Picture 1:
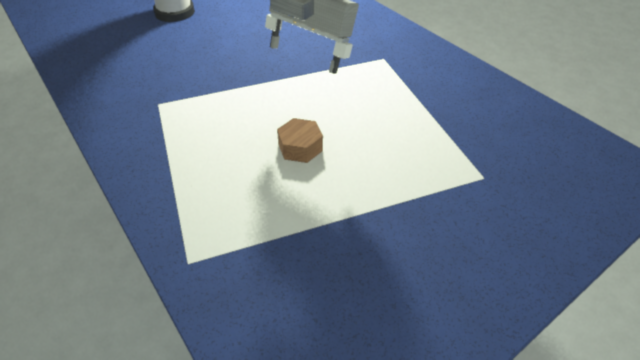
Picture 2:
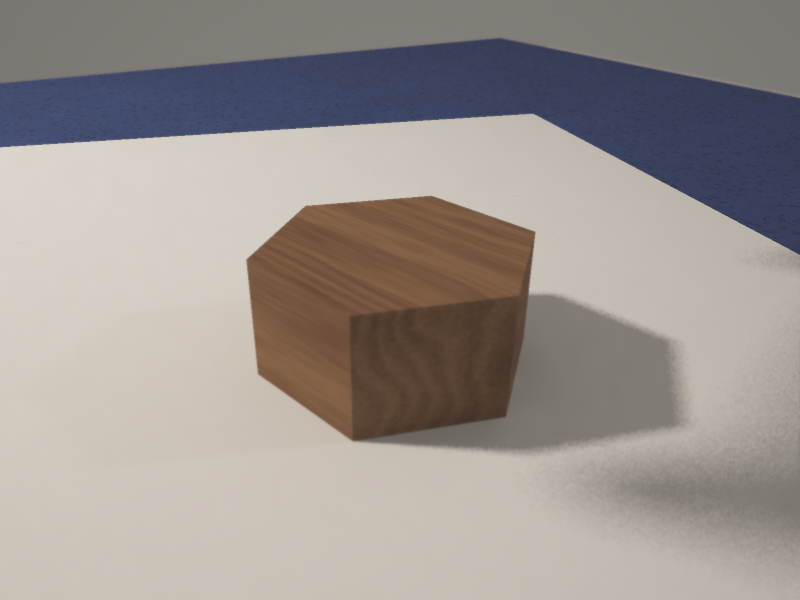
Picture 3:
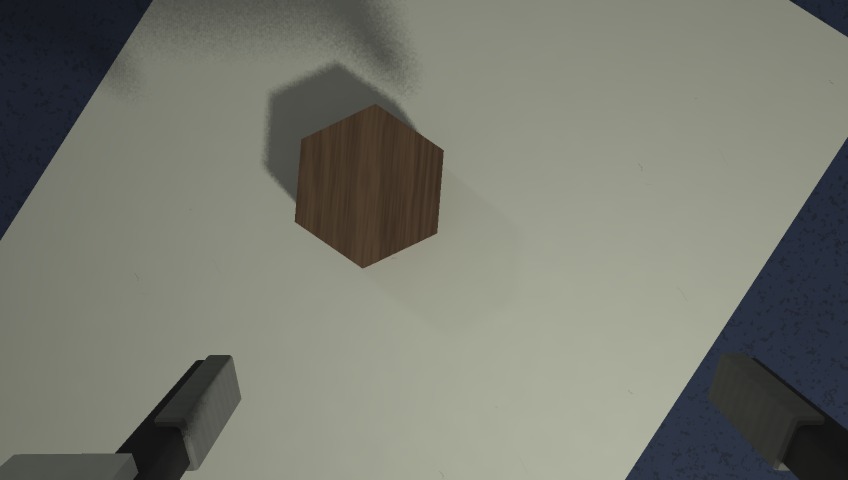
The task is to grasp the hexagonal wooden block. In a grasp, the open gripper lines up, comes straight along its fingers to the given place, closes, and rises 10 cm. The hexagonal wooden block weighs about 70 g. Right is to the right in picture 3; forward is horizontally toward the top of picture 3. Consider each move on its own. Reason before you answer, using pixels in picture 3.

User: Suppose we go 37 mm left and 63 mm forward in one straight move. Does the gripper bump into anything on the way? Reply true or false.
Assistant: Path of the gripper's tip: [473, 376] to [306, 93]
Height above the table: 120 mm to 120 mm
Nothing is in the way.
Answer: false

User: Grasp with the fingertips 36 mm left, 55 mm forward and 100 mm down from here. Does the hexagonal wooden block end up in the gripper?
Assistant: Open fingertips: [263, 190] and [484, 188]
Their height above the table: 20 mm
Way in: clear.
The fingers overlap it by 15 mm from their tips.
Width at the pads: 65 mm
Once gripped, the pads press on it about 5° from head-on.
Weight: about 70 g
Center of mass: [374, 190]
The pads can hold that.
Answer: Yes.

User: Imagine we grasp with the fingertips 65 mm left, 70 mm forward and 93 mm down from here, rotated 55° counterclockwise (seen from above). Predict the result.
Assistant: Open fingertips: [245, 248] and [375, 61]
Their height above the table: 27 mm
Way in: clear.
The fingers overlap it by 8 mm from their tips.
They meet a corner or a slope.
That's too steep for friction to hold.
Answer: It slips out as the fingers close.
